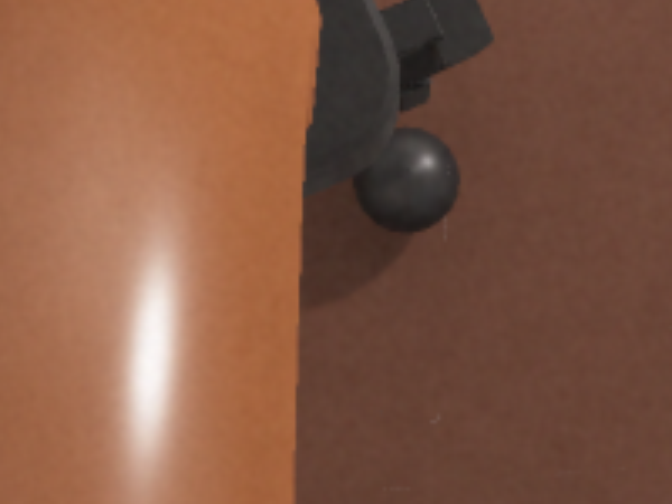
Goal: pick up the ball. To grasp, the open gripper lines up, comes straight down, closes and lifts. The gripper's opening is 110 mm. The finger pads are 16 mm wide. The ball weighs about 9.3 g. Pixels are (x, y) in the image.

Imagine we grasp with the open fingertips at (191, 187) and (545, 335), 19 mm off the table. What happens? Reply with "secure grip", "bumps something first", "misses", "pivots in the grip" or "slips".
misses
